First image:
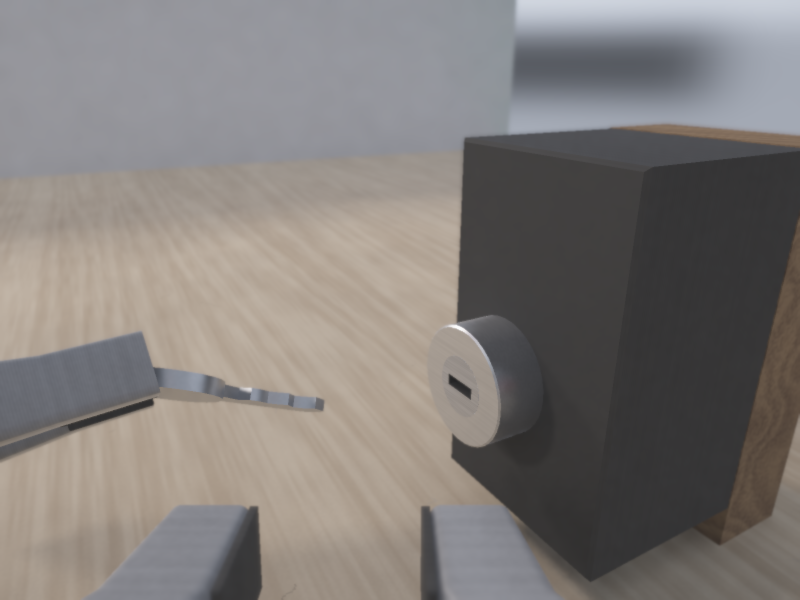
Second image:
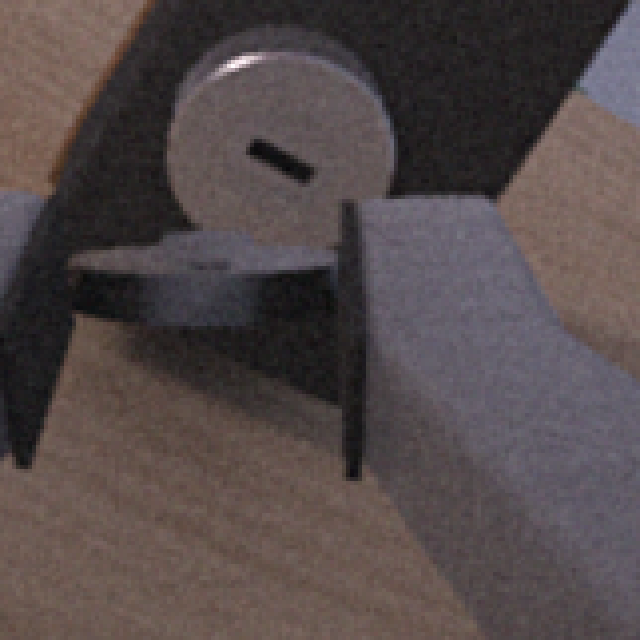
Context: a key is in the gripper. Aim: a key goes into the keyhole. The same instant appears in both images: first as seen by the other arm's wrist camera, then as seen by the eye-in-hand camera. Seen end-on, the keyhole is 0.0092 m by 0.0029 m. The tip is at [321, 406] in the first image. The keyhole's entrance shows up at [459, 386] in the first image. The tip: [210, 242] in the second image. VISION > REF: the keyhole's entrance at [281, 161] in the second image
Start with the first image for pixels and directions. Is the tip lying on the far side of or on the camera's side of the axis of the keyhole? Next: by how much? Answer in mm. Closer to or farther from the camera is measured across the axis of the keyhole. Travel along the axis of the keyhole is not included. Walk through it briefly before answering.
The first image: tip at [321, 406], keyhole at [459, 386]
The second image: tip at [210, 242], keyhole at [281, 161]
Let g be the gap along the axis, d the offset away from the first image's camera, and s the offset downward in the first image
s ≈ -4.3 mm
In the first image it looks 30.9 mm out along the axis: 0.85 g + 0.52 d + 0.01 s = 30.9
In the second image it looks -7.7 mm across the axis (right is positive): -1.0 d - 0.03 s = -7.7
Solving: g = 31.6 mm, d = 7.8 mm
=> Far side, 7.8 mm

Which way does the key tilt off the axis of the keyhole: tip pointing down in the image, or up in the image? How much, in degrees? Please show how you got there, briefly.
Tip at [321, 406]
30 mm back along its center line: [183, 387]
If it were straight, that would be at [184, 444]
The difference has a component of 54.7 px up in the image
At about 4.94 px/mm, that's 54.7 / 4.94 = 11.1 mm
Its tail end leans asin(11.1 / 30) = 22° that way, so its tip points down in the image
=> Down, 22°

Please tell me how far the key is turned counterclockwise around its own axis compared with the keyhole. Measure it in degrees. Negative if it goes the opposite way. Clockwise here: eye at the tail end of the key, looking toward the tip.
+32

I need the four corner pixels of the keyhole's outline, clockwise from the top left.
[448, 373], [471, 389], [471, 400], [448, 383]

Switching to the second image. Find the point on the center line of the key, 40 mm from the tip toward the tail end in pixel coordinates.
[207, 295]

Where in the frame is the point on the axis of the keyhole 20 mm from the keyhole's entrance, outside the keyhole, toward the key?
[285, 228]

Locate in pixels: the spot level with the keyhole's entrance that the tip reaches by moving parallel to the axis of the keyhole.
[219, 132]

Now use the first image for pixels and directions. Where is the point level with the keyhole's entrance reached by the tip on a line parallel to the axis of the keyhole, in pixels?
[438, 373]
